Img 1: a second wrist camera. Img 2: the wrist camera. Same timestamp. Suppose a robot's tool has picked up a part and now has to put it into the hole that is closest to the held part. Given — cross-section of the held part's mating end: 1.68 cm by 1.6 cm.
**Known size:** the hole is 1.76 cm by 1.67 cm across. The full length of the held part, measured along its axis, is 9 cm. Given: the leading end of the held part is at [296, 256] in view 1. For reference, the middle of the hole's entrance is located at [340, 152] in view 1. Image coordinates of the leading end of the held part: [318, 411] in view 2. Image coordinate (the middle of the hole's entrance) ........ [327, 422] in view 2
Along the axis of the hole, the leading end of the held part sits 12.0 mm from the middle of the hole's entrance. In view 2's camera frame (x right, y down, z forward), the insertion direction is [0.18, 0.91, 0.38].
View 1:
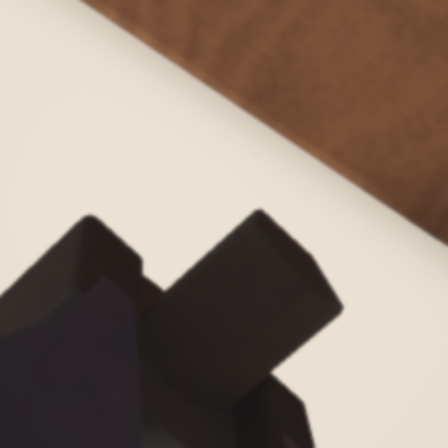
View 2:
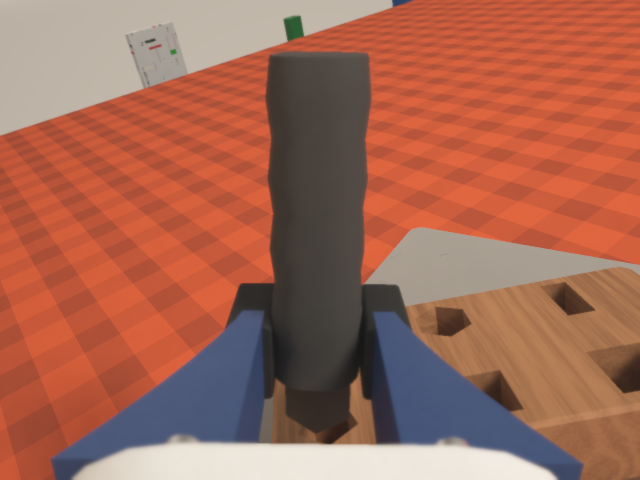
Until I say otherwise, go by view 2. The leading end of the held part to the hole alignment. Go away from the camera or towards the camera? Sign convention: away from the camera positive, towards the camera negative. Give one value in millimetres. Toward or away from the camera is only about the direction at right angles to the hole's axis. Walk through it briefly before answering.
View 2: tip at [318, 411], hole at [327, 422]
View 1: tip at [296, 256], hole at [340, 152]
Let g be the gap along the axis, d the offset away from view 2's camera, and s the offset to the right in view 2
s ≈ -1.9 mm
In view 2 it looks 3.2 mm out along the axis: 0.75 g + 0.66 d + 0.01 s = 3.2
In view 1 it looks 13.1 mm out along the axis: 0.99 g - 0.15 d + 0.03 s = 13.1
Solving: g = 12.0 mm, d = -8.7 mm
Answer: 8.7
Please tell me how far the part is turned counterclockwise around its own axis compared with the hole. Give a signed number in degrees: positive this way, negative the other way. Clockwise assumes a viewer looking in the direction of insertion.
-7
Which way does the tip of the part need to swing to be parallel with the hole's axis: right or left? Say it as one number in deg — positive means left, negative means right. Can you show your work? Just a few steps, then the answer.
Tip at [318, 411]
50 mm back along its center line: [319, 238]
If it were straight, that would be at [278, 242]
The difference has a component of 41.0 px right
At about 4.32 px/mm, that's 41.0 / 4.32 = 9.5 mm
Its tail end leans asin(9.5 / 50) = 11° that way, so its tip points left
Answer: -11
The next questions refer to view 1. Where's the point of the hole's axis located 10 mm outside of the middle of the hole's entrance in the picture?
[293, 214]
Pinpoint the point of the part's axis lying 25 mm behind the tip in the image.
[151, 383]
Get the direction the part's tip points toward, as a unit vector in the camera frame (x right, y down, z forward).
[0.70, -0.66, -0.27]
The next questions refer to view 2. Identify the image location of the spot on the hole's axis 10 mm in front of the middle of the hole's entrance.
[321, 395]
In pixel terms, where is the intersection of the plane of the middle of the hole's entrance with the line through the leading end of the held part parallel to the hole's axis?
[326, 445]
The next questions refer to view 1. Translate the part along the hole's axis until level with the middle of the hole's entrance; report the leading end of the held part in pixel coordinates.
[358, 178]
